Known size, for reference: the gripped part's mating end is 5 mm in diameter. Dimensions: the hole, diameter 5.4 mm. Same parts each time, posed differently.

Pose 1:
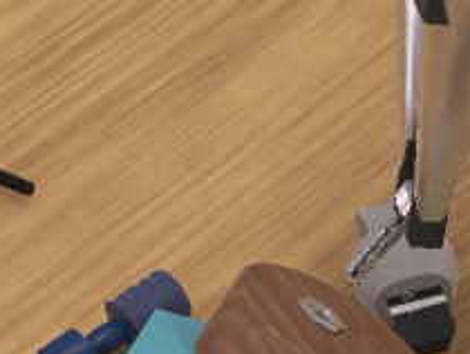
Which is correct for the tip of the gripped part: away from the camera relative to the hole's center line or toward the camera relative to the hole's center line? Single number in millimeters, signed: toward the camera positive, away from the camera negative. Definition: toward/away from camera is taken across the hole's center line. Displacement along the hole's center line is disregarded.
-3

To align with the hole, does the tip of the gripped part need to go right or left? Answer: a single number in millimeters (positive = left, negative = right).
1

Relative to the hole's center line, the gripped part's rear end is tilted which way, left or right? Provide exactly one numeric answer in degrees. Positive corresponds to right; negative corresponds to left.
6
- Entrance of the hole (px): x=323, y=313
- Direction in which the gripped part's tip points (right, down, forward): [-0.53, 0.55, 0.64]

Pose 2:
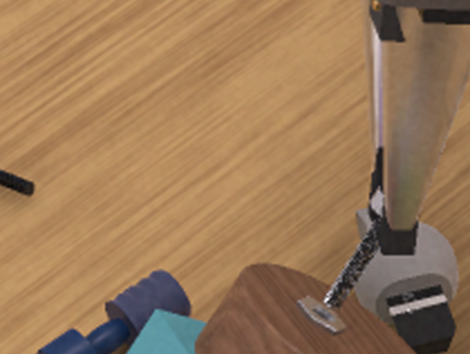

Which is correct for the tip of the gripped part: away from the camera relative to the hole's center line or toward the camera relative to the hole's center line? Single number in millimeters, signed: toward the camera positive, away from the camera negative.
1

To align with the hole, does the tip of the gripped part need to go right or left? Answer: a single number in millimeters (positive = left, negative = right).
0

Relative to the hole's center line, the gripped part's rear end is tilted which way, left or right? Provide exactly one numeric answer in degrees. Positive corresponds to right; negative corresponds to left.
-1
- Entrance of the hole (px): x=323, y=313
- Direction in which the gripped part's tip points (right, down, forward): [-0.52, 0.77, 0.37]

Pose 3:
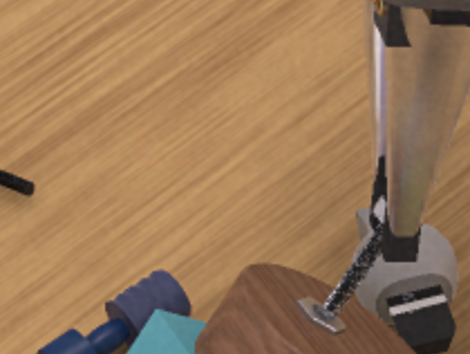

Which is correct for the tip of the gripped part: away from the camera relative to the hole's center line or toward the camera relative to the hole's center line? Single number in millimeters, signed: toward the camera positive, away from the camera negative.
-5

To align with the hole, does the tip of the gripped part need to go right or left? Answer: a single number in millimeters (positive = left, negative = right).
1

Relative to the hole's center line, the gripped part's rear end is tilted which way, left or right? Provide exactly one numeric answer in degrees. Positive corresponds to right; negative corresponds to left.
1
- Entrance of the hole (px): x=323, y=313
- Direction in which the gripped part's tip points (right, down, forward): [-0.55, 0.76, 0.36]

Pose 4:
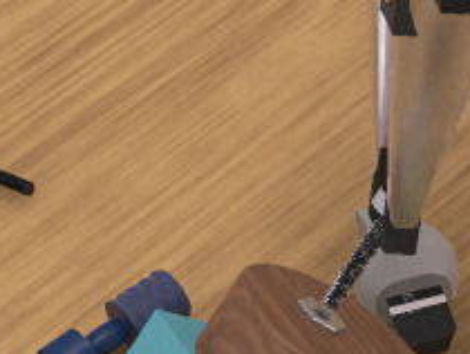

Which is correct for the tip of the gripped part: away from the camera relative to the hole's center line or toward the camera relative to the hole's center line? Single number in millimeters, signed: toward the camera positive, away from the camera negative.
0

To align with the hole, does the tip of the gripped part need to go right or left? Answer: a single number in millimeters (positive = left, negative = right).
0

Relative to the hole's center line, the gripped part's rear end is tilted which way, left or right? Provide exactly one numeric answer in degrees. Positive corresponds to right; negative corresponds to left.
0
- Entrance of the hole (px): x=323, y=313
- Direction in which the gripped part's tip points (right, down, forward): [-0.55, 0.77, 0.33]

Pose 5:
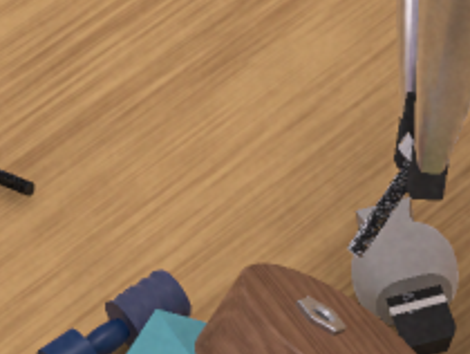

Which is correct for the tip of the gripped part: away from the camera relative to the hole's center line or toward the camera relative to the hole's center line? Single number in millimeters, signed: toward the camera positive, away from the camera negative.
1

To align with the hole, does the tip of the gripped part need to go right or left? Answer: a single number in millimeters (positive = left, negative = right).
-2

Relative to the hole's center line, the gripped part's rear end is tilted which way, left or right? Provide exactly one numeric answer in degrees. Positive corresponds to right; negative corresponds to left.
0
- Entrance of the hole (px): x=323, y=313
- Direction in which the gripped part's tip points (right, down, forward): [-0.55, 0.77, 0.33]
